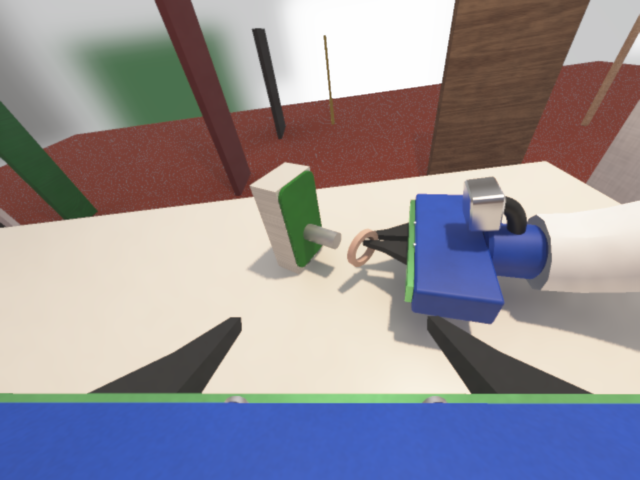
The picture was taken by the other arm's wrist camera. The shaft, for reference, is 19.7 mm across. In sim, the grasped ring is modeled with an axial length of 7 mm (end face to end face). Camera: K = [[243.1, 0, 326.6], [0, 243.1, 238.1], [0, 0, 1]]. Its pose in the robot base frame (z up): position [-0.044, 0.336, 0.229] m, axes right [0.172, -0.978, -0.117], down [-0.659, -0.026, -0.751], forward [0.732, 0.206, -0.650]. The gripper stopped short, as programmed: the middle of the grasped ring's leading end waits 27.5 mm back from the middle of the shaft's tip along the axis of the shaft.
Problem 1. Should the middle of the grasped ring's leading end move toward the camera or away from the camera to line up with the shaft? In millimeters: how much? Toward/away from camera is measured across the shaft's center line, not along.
Can't tell exactly from this view: somewhere between 11.0 mm toward and 0.0 mm. I'd look again from closer, or from another side.

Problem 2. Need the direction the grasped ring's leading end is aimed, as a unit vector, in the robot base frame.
[0.61, 0.80, 0.01]

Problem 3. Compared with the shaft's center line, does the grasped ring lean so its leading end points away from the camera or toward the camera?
away

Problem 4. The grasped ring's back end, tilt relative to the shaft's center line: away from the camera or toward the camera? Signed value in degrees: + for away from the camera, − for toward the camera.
-10.0

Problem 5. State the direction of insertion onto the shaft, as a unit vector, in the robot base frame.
[0.37, 0.93, 0.00]

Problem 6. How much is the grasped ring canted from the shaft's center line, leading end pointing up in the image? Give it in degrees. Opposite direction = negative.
11.6

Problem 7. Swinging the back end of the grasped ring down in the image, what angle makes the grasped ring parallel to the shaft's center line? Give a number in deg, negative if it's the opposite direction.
-11.6
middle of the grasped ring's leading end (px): (360, 246)
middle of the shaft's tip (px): (337, 241)
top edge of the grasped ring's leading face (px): (369, 229)
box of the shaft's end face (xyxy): [332, 232, 341, 249]
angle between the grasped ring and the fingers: 31.7 degrees
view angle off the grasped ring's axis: 61.0 degrees
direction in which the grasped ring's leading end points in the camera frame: [-0.68, -0.43, 0.60]
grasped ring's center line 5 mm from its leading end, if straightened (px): (364, 248)
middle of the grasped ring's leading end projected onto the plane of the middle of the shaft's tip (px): (338, 239)
